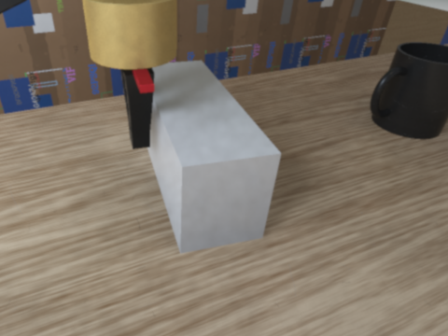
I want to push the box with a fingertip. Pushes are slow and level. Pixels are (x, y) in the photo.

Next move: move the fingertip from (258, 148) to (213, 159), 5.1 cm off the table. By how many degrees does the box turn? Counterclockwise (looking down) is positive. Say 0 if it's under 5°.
-19

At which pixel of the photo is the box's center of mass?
(192, 140)

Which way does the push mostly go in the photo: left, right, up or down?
left
